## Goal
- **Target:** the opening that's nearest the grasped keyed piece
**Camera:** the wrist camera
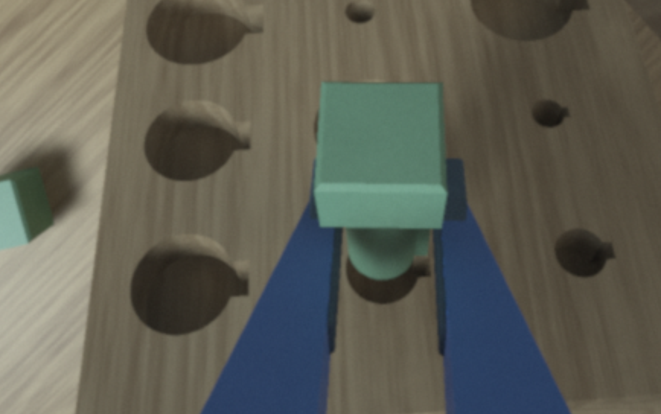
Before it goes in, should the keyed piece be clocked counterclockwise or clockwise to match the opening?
counterclockwise

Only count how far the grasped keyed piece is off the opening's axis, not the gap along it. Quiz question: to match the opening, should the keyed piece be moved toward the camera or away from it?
Toward it
